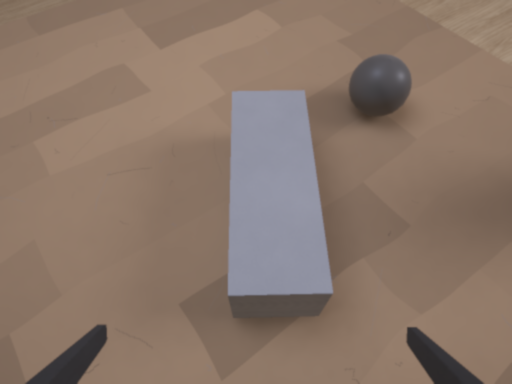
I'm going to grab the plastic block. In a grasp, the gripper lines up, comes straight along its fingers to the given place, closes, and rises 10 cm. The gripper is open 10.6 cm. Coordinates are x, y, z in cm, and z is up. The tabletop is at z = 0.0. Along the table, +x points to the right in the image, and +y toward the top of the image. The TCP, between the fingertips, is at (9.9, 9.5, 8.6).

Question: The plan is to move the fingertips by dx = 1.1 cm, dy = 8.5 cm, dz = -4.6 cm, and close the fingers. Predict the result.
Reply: It's held firmly, and lifts cleanly.

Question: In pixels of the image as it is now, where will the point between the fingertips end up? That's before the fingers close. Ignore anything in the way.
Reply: (274, 197)

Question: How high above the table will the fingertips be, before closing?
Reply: 3.9 cm
